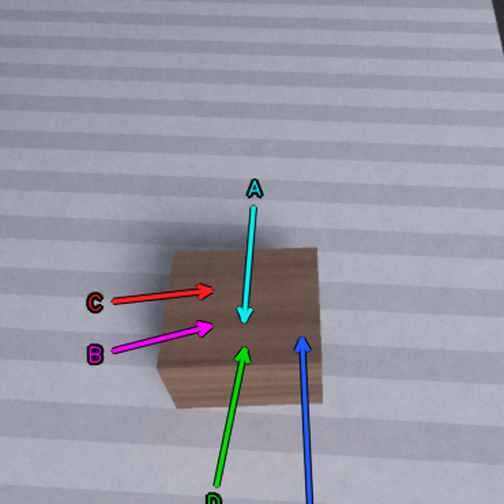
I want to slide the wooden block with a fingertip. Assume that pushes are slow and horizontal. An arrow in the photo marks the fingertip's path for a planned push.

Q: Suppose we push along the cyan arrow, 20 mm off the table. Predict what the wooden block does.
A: It slides along with almost no turn.
